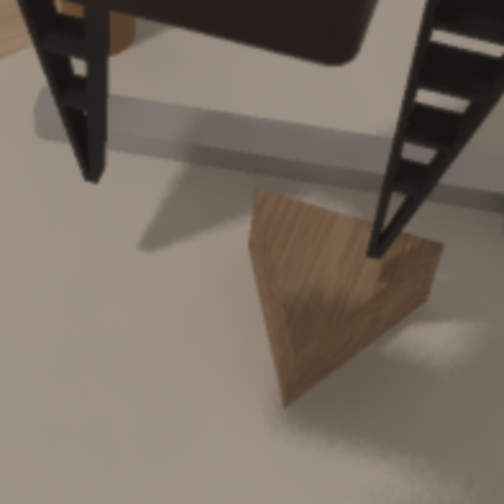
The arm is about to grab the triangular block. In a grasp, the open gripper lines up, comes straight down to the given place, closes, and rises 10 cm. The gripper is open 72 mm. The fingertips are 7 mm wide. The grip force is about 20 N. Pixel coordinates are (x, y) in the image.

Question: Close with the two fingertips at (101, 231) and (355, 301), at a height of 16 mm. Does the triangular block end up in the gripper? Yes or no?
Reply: No
